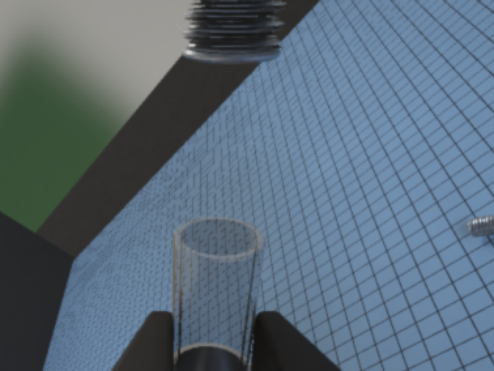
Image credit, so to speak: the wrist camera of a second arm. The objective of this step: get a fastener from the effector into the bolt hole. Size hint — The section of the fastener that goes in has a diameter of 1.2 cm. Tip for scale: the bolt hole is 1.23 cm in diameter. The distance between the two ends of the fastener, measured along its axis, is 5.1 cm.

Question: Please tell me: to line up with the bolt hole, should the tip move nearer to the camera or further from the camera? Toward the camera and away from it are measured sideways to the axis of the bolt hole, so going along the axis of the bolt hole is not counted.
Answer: further
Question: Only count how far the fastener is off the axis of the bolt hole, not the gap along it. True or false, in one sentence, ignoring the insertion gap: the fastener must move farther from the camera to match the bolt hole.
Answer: True, it must move farther from the camera.
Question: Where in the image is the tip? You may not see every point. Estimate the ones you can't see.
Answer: (230, 56)
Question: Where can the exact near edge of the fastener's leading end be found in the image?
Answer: (230, 64)
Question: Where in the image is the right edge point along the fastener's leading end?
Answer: (279, 57)
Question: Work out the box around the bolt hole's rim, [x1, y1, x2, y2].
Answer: [180, 219, 258, 255]
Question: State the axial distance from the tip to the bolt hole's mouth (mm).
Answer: 26.7
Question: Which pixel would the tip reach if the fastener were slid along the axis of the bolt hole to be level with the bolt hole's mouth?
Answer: (216, 252)
